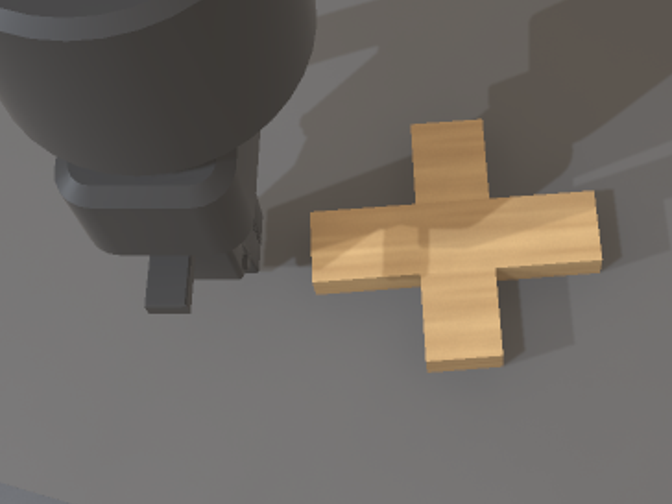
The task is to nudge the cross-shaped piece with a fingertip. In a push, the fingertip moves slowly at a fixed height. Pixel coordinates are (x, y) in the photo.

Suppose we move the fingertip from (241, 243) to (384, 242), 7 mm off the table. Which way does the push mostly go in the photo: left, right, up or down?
right

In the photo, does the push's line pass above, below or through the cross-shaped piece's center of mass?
Through it

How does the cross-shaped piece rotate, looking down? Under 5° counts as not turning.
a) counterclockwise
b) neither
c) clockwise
b
